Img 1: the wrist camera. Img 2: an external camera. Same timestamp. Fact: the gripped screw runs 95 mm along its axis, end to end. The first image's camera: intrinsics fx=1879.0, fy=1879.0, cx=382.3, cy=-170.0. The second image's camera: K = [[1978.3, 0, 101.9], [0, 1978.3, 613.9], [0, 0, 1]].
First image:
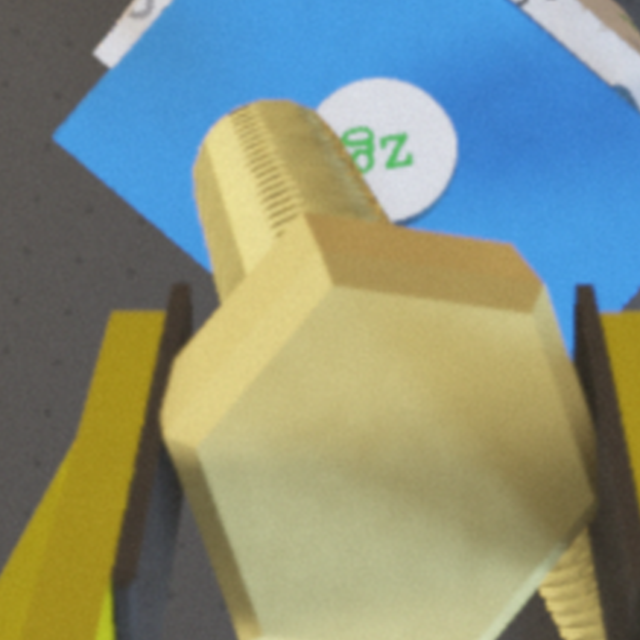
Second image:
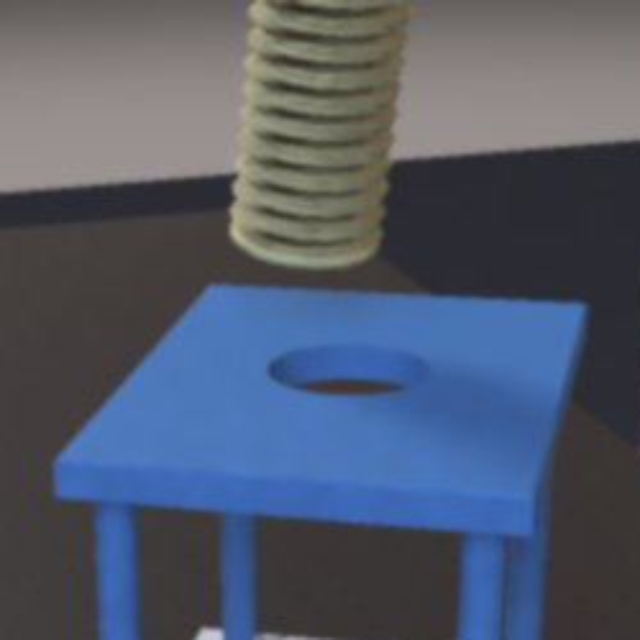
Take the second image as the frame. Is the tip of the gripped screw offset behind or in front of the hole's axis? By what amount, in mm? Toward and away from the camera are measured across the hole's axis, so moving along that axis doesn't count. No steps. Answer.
Behind, 12.4 mm
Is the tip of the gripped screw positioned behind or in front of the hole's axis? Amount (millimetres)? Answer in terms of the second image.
Behind, 12.4 mm
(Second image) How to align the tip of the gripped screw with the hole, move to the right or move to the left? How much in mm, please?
Right, 6.0 mm
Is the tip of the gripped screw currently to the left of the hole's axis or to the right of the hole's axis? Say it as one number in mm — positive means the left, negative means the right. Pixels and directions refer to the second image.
+6.0
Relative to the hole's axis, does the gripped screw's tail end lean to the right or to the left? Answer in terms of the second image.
Right
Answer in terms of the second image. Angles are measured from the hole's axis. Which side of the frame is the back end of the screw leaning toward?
Right
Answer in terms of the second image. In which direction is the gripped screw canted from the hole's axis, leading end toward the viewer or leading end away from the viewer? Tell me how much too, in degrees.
Away, 7.5°
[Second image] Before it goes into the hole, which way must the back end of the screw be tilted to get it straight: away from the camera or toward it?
The back end must be tilted 7.5° away from the camera.
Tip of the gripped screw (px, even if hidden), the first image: (270, 173)
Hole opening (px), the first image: (379, 155)
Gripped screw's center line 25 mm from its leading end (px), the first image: (293, 227)
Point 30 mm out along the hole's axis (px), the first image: (379, 221)
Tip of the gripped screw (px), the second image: (304, 240)
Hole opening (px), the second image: (348, 369)
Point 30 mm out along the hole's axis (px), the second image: (353, 130)
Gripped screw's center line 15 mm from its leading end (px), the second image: (316, 129)
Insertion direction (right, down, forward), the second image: [0.03, 0.90, 0.43]
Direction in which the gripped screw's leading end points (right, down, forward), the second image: [-0.05, 0.83, 0.55]
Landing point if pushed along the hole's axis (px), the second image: (302, 339)
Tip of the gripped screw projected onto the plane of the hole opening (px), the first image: (276, 147)
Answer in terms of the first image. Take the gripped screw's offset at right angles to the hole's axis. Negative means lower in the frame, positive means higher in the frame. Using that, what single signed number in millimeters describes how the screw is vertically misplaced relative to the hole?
+1.1 mm
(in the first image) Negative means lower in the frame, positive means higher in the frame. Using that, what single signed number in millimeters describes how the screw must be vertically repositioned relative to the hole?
-1.1 mm
